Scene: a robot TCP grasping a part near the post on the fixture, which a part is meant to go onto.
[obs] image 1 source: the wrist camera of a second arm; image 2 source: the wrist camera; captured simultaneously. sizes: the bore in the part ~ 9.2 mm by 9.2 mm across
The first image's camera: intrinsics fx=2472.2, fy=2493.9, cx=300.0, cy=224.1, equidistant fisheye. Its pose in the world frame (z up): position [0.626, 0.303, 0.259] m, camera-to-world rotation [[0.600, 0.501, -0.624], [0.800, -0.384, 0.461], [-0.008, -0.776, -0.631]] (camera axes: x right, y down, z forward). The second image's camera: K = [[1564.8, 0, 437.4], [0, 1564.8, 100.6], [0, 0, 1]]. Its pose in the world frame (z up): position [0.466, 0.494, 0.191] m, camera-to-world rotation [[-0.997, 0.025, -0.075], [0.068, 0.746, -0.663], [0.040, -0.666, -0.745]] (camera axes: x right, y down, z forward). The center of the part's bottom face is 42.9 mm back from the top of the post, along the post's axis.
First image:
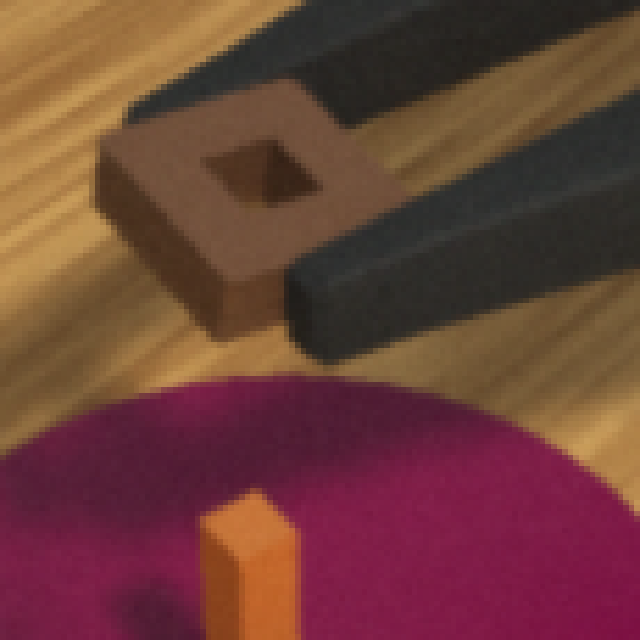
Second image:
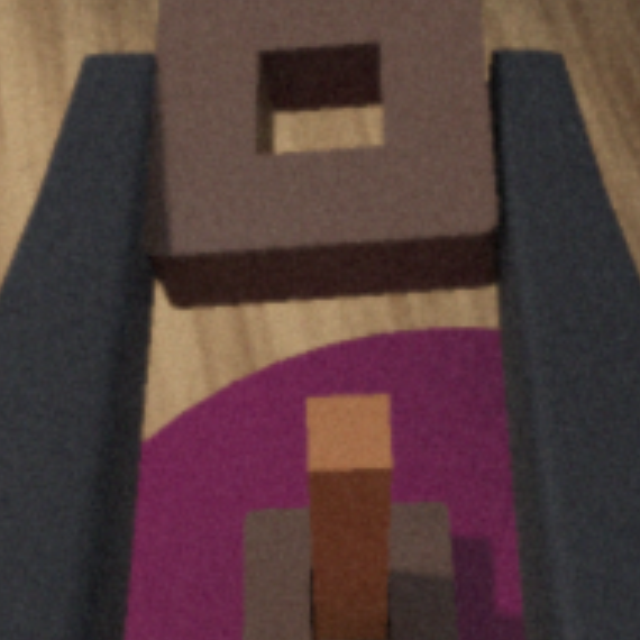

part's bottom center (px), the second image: (332, 158)
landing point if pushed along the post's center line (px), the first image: (257, 529)

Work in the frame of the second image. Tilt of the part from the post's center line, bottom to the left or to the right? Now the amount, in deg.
right, 6 degrees

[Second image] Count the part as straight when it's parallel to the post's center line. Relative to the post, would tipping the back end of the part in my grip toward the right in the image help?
Yes
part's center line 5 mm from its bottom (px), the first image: (256, 201)
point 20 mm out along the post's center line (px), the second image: (348, 317)
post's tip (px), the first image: (248, 525)
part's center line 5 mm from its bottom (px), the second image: (324, 123)

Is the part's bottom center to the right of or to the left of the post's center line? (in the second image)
left

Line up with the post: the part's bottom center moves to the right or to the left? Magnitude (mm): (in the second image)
right, 1.2 mm
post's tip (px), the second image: (348, 431)
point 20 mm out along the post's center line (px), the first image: (244, 397)
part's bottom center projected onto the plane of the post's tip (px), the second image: (337, 437)
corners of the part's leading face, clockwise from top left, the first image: (85, 200), (278, 138), (414, 277), (217, 349)
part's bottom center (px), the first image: (249, 238)

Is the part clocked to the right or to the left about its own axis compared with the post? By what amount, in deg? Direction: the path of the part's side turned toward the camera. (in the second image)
left, 1 degree

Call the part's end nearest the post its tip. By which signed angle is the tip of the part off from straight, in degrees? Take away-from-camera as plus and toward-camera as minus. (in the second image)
+7°

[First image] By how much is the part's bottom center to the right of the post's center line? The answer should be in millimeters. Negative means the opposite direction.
1.1

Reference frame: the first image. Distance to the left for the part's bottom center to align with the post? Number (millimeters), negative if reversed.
1.1
